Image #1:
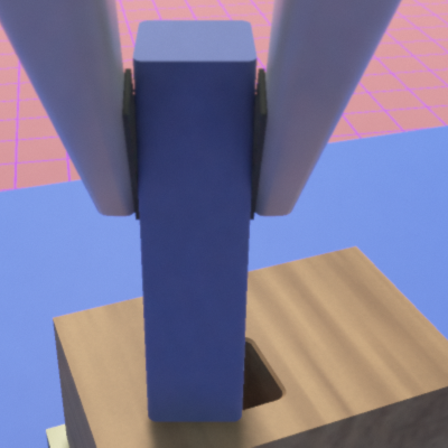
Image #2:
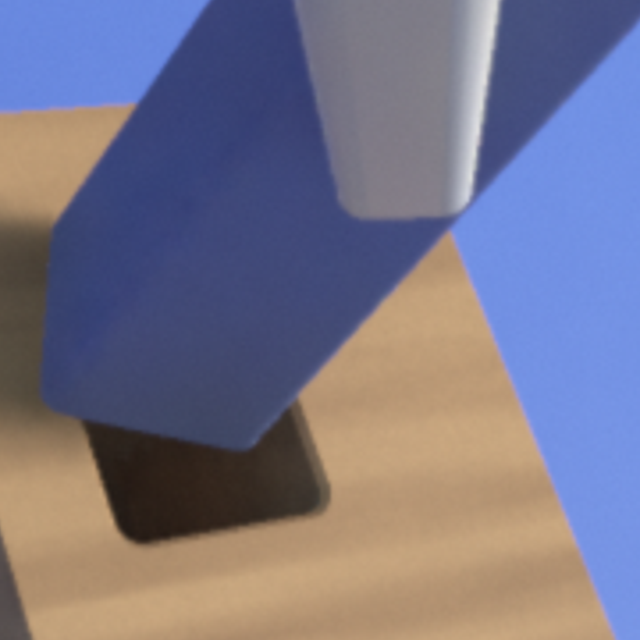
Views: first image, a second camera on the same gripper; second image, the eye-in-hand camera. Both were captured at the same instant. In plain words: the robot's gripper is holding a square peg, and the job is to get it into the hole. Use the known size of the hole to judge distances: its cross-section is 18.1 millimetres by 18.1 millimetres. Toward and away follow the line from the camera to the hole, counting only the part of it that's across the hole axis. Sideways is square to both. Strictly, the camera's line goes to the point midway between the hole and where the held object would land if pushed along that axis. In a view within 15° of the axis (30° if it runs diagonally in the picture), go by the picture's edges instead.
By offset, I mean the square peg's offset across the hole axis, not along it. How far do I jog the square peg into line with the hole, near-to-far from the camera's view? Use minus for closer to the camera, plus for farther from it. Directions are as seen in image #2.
-3.1 mm

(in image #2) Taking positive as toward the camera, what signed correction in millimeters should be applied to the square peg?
+3.1 mm

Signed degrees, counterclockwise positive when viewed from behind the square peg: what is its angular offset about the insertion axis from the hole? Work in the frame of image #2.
-21

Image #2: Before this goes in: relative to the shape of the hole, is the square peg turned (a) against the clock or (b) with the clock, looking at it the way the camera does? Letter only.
b
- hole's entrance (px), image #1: [226, 376]
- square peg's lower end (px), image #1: [194, 386]
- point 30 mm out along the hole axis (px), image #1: [229, 254]
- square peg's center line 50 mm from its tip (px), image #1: [194, 164]
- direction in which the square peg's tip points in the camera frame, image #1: [0.00, 0.86, 0.50]
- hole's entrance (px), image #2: [194, 419]
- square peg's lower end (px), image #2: [153, 331]
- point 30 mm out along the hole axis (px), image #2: [361, 226]
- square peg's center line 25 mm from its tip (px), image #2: [285, 167]
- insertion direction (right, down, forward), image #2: [-0.47, 0.54, 0.70]
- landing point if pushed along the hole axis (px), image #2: [148, 338]
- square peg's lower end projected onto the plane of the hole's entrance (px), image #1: [194, 391]

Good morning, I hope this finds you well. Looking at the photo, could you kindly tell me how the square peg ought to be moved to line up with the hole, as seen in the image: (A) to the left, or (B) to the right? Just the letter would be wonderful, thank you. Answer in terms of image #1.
B
